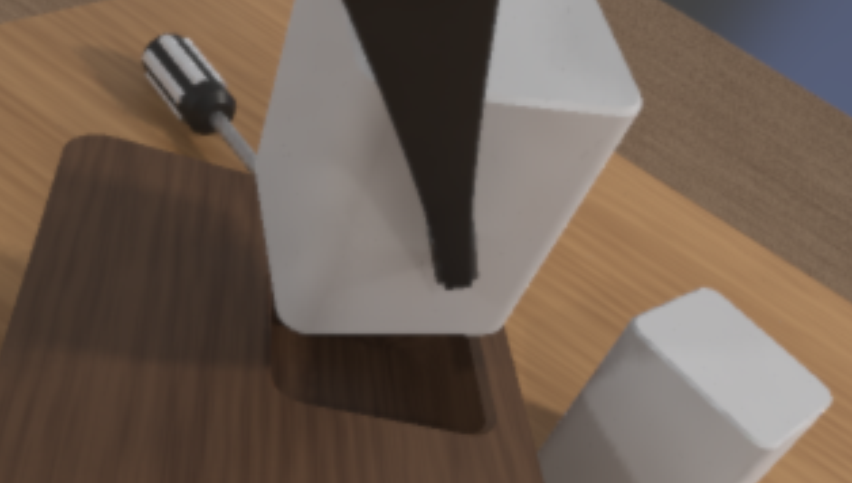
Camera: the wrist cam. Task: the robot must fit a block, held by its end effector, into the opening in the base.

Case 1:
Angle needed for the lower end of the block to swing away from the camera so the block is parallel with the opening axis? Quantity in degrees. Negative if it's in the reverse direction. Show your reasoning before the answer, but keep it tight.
If it were straight, the block would be seen about 57° from end-on
It's seen about 43° from end-on
Its rear end leans 57 - 43 = 14° closer to the camera, so its lower end points farther from the camera
Final answer: -14

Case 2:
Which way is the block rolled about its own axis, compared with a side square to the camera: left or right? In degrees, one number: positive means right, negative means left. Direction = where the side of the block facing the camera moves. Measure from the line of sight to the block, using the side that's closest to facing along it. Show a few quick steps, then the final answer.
Across its lower end, its midline runs from [268, 237] to [478, 246]
Square to the camera, that would run from [275, 198] to [478, 284]
So it's rolled about 27° right
Final answer: 27

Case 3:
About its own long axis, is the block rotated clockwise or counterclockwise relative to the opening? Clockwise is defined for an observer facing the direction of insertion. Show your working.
Across its lower end, its midline runs from [268, 237] to [478, 246]
Matched to the opening, that would run from [268, 222] to [481, 260]
So it's rolled about 10° counterclockwise
Final answer: Counterclockwise

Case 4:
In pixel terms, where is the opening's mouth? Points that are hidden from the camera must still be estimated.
[379, 333]

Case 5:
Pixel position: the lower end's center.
[378, 242]

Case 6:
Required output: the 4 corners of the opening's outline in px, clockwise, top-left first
[274, 241], [462, 288], [493, 433], [273, 390]

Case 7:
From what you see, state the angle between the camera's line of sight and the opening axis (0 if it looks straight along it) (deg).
52°

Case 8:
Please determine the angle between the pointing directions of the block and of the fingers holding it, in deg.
27°

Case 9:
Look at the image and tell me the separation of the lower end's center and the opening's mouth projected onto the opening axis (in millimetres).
24.1 mm

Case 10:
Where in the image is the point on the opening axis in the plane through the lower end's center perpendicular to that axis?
[418, 256]

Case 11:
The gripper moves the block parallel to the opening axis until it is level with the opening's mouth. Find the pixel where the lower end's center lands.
[341, 320]
